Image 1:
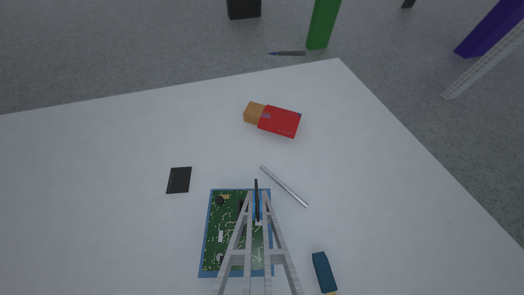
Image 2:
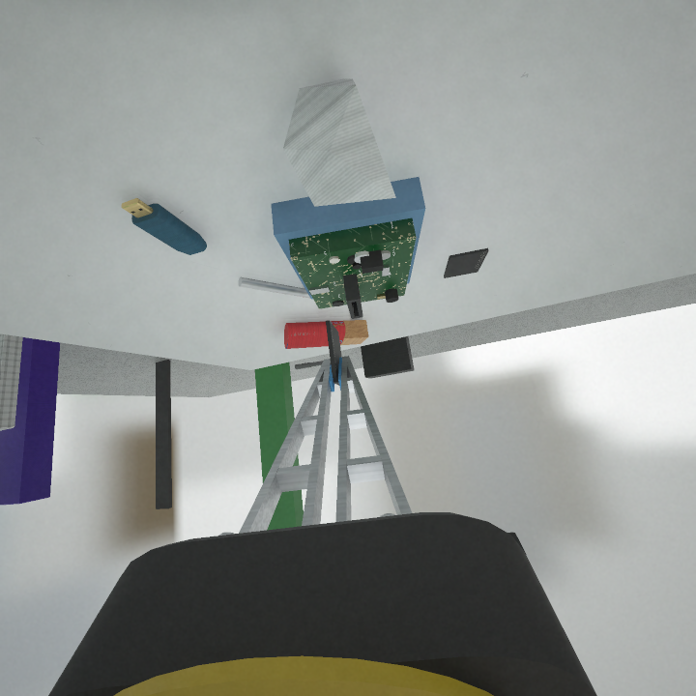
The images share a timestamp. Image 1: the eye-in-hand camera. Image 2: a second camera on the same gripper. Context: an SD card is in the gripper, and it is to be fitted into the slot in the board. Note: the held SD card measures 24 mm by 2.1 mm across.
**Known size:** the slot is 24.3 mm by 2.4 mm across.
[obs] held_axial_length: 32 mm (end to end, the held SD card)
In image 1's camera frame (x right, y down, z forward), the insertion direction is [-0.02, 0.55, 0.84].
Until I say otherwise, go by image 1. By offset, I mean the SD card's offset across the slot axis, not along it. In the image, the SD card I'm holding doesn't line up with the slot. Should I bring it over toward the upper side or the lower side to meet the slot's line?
lower

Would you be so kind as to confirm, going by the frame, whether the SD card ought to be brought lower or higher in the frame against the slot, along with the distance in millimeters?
Lower, 5.6 mm

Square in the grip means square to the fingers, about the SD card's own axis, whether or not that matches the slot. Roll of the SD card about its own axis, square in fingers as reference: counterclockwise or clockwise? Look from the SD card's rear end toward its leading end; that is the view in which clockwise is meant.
counterclockwise

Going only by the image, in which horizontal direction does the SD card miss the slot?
Rightward

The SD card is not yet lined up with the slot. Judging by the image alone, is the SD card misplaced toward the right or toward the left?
Toward the right

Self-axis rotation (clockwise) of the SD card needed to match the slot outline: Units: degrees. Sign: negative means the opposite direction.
+4
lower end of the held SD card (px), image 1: (257, 206)
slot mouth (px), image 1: (240, 215)
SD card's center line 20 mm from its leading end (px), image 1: (257, 199)
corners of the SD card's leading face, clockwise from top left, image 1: (254, 193), (257, 193), (259, 221), (256, 222)
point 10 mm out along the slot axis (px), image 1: (239, 212)
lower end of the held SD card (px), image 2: (332, 326)
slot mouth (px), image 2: (355, 310)
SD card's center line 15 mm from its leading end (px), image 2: (335, 353)
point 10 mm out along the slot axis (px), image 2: (358, 328)
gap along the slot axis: 5.2 mm
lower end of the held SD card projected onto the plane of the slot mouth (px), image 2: (331, 317)
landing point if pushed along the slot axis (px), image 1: (257, 208)
